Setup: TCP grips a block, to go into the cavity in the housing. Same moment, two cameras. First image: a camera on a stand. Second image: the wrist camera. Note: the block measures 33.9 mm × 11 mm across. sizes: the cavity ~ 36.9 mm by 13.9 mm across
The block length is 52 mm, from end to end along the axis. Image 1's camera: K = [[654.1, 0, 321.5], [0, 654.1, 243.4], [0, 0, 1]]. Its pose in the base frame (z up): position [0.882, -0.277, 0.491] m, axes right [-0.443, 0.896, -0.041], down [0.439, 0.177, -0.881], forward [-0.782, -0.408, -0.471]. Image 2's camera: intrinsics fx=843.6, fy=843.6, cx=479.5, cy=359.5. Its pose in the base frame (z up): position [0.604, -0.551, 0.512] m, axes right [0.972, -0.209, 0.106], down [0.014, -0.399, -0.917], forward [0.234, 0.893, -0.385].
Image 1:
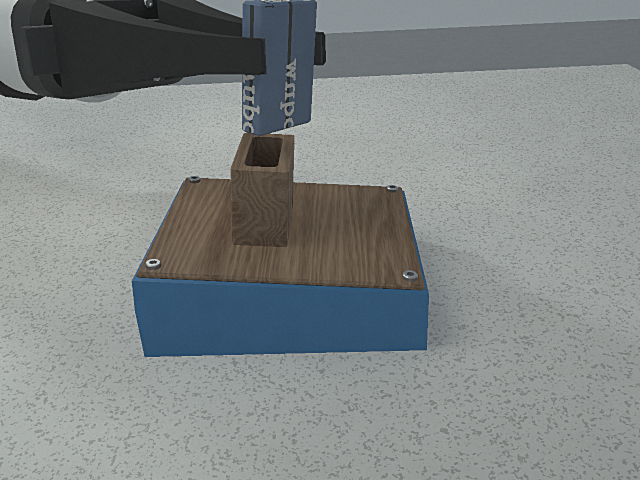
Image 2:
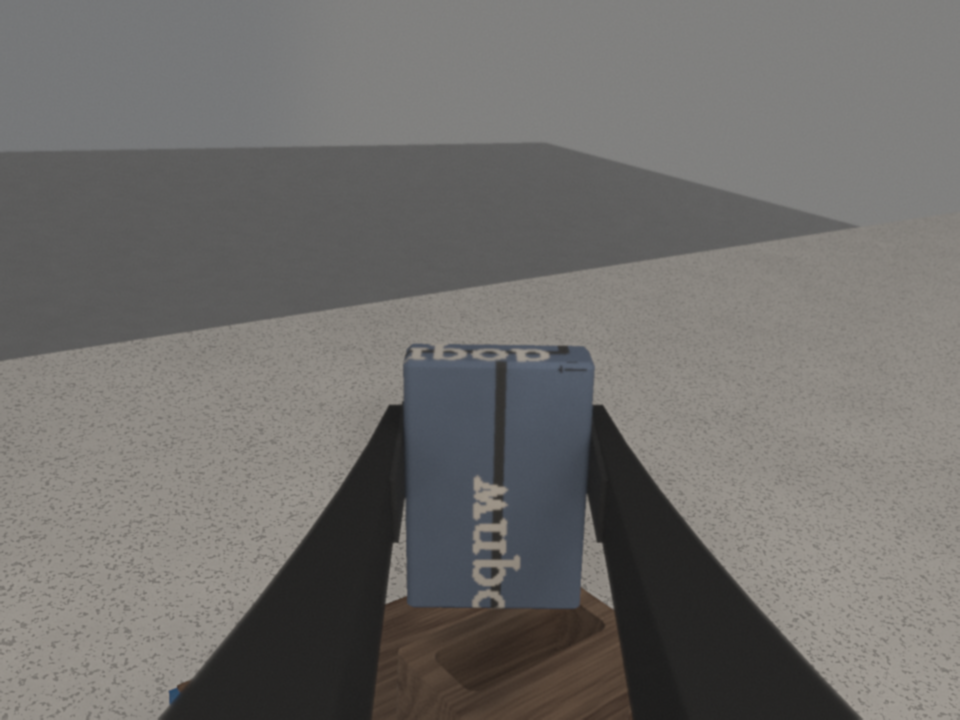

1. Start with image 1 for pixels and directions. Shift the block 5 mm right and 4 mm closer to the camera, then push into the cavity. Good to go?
No. That move goes the wrong way. Swing the block's back end 2° closer to the camera, pivoting on its leading end. Twist it 38° counterclockwise, as seen from its back end. Shift the block 5 mm left and 4 mm closer to the camera. Then slide it straight in.
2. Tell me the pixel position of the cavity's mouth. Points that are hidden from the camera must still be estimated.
(264,151)
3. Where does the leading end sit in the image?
(277,126)
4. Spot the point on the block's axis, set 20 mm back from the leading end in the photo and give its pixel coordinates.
(278,80)
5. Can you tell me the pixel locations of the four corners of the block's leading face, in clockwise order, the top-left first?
(243,131), (293,118), (309,122), (259,136)
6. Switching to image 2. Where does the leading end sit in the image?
(492,594)
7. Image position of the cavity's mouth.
(523,640)
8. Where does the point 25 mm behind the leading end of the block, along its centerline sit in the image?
(495,483)
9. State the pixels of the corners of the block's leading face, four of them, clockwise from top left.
(414,580), (569,582), (574,609), (411,607)
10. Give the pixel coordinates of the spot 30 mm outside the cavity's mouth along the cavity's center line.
(534,509)
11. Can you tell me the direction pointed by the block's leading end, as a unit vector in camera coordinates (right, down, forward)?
[-0.02, 0.94, 0.34]
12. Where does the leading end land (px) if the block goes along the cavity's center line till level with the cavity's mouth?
(490,634)
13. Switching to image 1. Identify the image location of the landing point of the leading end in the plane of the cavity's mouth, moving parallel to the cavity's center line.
(277,148)
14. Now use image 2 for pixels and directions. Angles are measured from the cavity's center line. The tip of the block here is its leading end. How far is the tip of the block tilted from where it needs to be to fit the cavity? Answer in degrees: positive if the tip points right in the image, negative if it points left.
+2°
